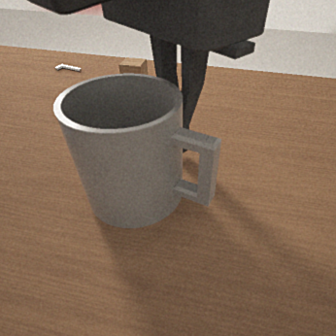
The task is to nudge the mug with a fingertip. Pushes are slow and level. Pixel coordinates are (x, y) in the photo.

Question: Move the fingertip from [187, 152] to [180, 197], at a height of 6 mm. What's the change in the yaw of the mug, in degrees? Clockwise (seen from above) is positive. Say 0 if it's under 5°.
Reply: 23
